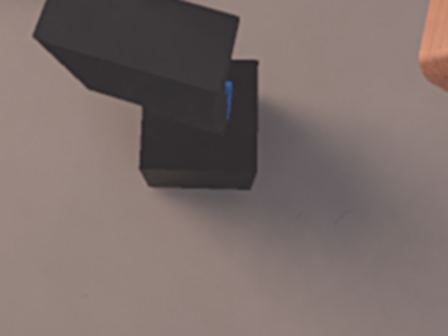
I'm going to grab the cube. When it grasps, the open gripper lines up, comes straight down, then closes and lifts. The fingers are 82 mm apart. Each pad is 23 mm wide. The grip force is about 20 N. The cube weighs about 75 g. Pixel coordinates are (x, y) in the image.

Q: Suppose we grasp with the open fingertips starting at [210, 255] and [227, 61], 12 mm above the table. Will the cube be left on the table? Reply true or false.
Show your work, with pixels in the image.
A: Way in: clear.
The fingers overlap it by 32 mm from their tips.
Width at the pads: 44 mm
Once gripped, the pads press on it head-on.
Weight: about 75 g
Center of mass: [200, 127], 9 mm horizontally from the middle of where it's gripped
The pads can hold that.
Answer: false
